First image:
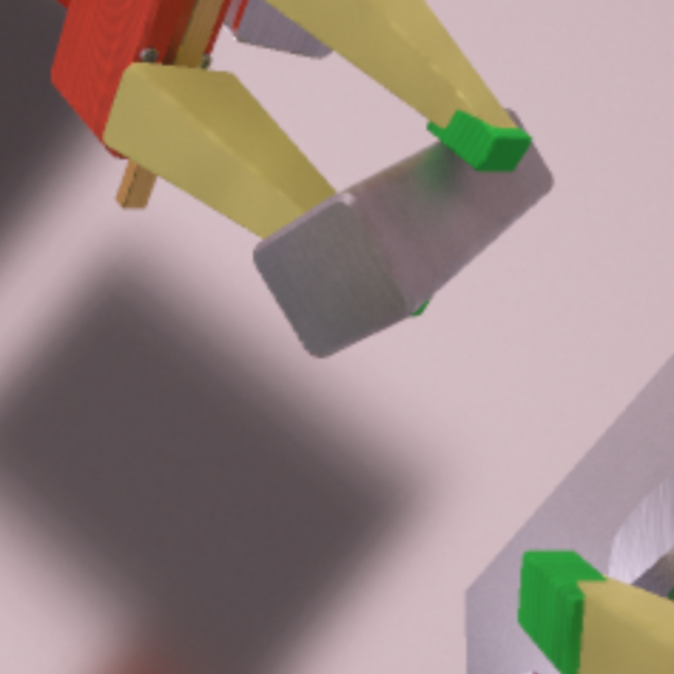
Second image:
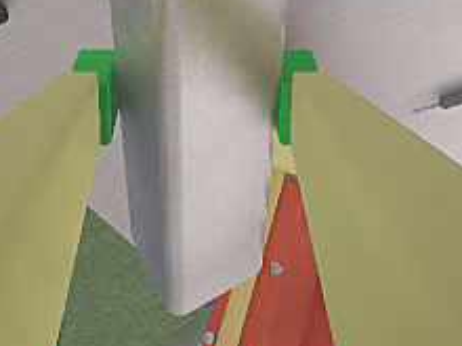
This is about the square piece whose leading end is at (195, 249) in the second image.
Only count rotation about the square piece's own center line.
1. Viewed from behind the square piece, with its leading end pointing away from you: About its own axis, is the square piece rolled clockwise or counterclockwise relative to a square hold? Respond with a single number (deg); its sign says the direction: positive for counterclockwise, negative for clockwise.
29
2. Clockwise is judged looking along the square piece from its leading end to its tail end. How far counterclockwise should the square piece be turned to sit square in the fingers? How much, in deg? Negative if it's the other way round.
29
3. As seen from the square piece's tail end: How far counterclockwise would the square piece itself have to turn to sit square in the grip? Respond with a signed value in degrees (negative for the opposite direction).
-29
